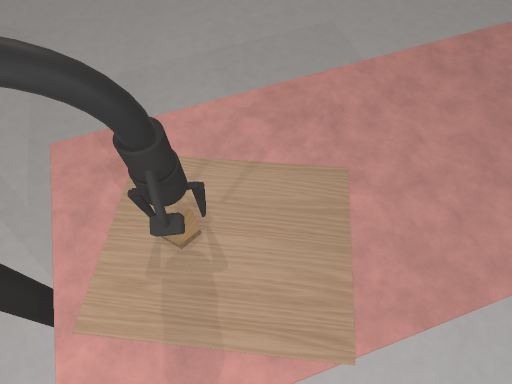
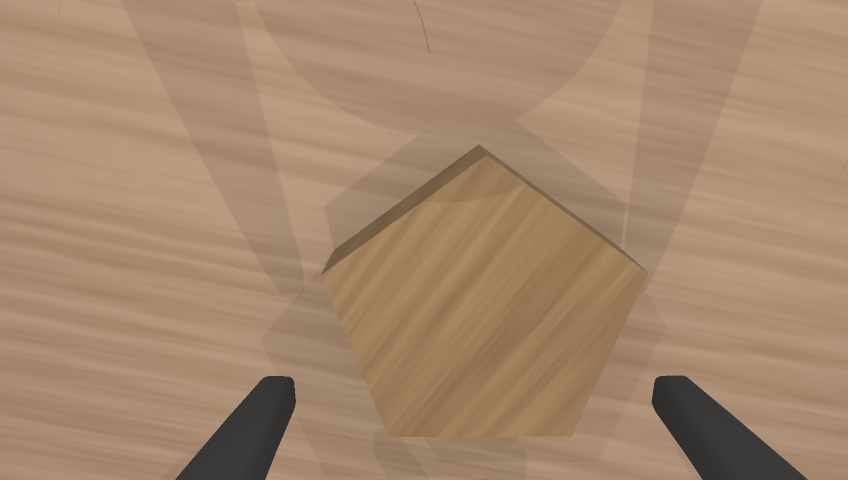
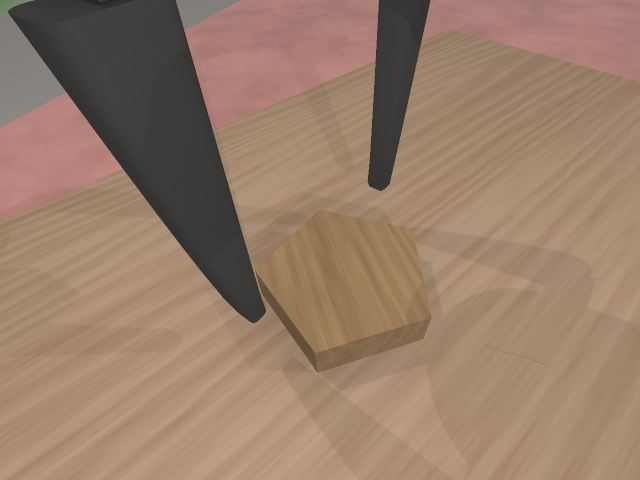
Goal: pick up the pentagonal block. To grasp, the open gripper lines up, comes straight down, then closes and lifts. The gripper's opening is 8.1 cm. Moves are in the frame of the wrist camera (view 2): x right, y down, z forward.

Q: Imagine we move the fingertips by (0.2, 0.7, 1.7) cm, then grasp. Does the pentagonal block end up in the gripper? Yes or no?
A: Yes

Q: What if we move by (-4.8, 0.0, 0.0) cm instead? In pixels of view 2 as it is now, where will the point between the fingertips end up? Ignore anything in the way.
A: (262, 391)

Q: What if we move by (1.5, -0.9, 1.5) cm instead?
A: (527, 339)
